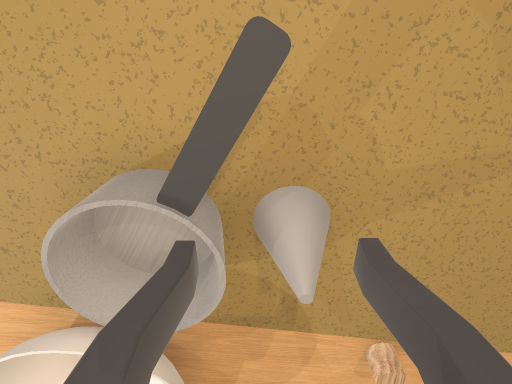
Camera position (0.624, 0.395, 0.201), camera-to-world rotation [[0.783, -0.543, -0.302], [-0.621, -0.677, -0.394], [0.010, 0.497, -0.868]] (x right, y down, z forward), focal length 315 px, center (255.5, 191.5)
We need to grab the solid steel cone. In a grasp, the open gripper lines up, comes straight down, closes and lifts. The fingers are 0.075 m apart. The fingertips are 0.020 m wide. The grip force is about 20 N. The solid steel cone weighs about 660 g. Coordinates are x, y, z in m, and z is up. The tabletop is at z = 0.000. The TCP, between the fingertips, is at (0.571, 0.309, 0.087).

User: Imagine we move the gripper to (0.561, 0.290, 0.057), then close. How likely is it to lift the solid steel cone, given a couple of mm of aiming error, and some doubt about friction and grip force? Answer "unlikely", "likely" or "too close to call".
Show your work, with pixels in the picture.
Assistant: Open fingertips: (215, 249) and (342, 247)
Their height above the table: 0.057 m
Way in: clear.
The fingers overlap it by 0.007 m from their tips.
They only catch its edge, so the first finger pushes it aside.
Answer: unlikely

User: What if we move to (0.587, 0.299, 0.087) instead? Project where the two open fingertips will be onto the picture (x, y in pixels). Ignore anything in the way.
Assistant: (238, 254) and (397, 252)

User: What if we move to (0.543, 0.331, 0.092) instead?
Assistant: (118, 266) and (282, 264)
